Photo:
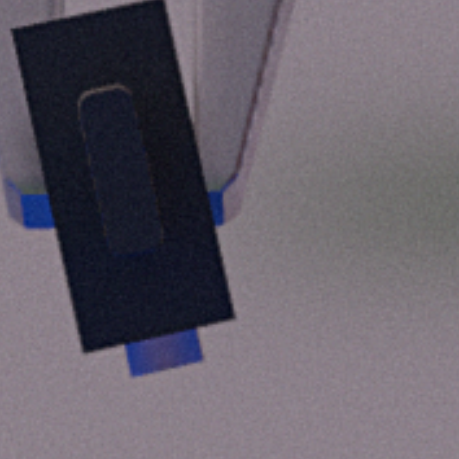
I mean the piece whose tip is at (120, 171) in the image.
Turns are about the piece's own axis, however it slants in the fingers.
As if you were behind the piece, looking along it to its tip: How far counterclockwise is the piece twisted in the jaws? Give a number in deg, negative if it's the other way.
-12
